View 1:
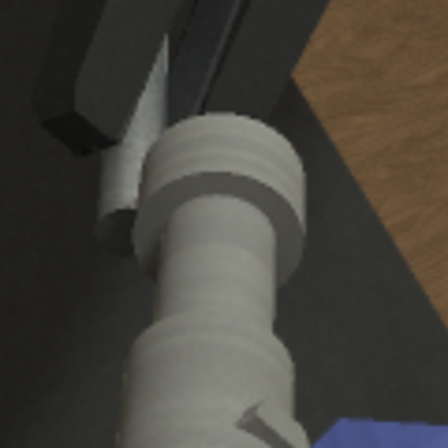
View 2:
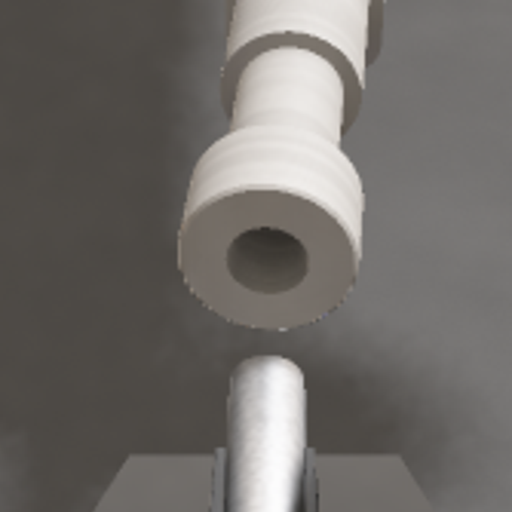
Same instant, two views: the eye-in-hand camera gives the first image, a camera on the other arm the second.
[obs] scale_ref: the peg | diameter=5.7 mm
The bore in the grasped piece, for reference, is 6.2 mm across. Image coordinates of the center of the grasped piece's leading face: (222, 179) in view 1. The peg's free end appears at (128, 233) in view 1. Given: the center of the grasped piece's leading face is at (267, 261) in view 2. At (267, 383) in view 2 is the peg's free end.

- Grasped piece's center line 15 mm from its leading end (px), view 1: (214, 296)
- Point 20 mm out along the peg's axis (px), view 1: (119, 403)
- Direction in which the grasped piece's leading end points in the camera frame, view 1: [0.06, -0.61, 0.79]
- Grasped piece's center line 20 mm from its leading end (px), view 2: (287, 116)
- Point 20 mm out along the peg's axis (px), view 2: (269, 230)
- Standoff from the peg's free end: 1.4 mm
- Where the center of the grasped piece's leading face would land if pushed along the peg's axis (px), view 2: (267, 272)
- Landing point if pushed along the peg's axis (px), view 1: (222, 168)

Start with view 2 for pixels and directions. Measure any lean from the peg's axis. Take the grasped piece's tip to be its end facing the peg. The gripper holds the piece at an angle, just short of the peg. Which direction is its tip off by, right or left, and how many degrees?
Left, 4 degrees

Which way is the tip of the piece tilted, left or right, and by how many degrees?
Left, 4 degrees

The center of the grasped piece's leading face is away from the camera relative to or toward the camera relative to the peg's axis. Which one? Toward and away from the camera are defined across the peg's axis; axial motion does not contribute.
Toward

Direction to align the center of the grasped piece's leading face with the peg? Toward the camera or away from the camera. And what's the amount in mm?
10.7 mm away

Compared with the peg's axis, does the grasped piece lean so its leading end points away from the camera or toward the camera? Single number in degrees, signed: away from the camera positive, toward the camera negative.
0
